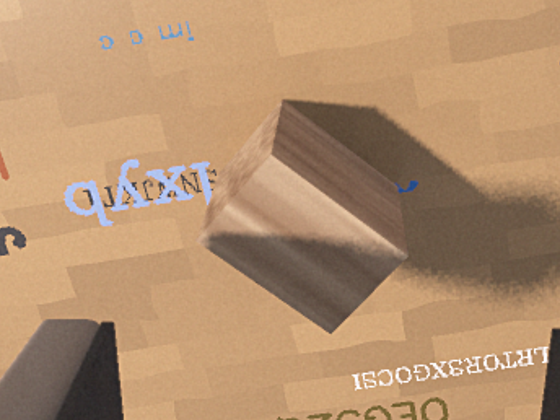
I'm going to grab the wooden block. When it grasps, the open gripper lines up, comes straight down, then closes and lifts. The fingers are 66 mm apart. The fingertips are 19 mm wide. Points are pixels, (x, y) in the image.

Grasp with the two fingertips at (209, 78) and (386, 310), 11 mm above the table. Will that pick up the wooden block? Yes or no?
Yes
